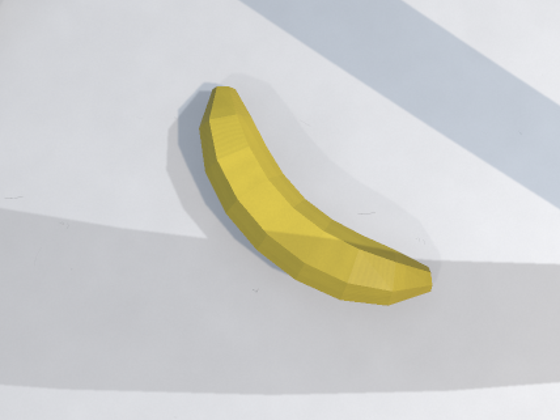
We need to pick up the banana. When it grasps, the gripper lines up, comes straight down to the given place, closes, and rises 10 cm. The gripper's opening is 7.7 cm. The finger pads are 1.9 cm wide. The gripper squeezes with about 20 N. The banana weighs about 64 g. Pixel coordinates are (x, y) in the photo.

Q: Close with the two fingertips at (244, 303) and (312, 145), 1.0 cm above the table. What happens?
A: It's held firmly, and lifts cleanly.
